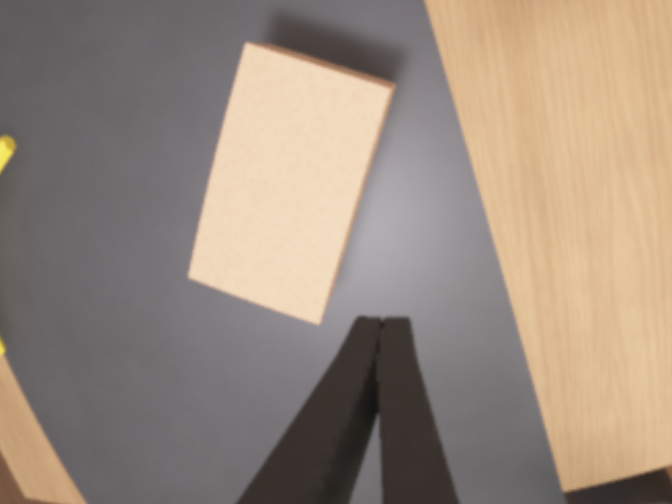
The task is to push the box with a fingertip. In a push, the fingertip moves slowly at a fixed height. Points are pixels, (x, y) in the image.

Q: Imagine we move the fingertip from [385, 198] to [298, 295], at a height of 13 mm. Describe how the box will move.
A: It slides, and turns clockwise by about 15° (seen from above).
